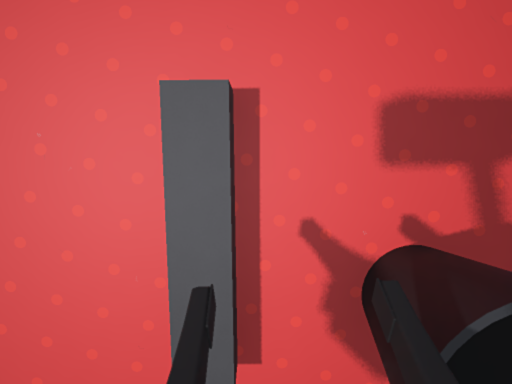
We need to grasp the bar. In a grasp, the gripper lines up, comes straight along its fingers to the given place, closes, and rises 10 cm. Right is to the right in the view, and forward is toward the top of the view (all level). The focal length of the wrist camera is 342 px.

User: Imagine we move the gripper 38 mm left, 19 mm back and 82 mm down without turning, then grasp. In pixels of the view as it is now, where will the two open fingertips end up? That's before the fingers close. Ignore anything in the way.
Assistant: (165, 263) and (253, 260)

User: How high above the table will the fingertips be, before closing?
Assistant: 9 mm

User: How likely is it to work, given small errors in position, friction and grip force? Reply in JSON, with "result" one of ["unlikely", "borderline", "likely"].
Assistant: {"result": "likely"}
